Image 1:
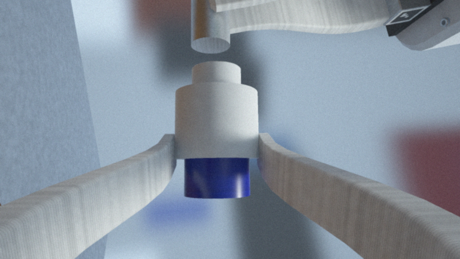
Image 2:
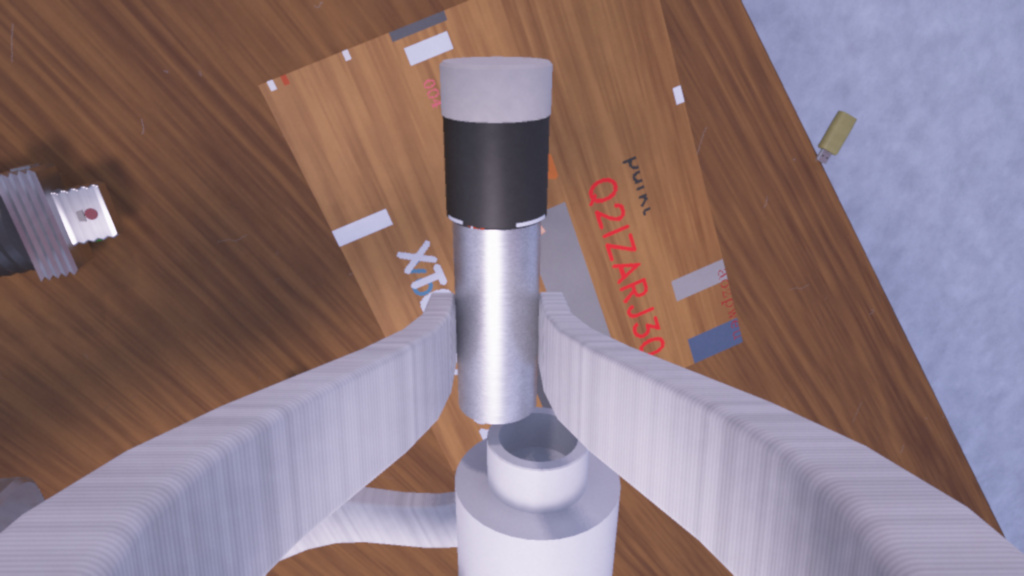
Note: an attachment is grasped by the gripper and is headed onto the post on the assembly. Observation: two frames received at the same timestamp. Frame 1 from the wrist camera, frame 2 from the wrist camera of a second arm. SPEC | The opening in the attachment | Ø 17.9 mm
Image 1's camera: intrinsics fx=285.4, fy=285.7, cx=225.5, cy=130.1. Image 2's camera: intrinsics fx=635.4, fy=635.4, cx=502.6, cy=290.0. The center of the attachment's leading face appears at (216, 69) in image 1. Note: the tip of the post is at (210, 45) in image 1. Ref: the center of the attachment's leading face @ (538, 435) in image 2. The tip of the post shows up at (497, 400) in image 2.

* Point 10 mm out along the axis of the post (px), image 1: (210, 67)
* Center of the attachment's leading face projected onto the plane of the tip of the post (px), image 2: (539, 406)
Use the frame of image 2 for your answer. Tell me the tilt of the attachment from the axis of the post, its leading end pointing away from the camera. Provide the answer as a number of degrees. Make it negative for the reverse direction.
0
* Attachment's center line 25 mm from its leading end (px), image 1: (216, 121)
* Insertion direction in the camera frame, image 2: [0.00, -0.91, -0.41]
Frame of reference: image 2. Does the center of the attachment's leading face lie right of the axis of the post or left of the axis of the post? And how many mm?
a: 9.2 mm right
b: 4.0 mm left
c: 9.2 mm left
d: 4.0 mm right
a
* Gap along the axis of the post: 7.8 mm
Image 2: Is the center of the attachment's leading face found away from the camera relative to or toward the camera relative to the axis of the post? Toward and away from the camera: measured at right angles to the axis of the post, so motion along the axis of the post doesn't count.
Toward
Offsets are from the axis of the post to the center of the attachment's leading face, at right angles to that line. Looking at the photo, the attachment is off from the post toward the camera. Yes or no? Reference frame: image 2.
Yes
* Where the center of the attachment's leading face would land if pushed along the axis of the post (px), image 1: (216, 53)
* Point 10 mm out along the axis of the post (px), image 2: (497, 437)
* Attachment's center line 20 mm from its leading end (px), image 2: (536, 504)
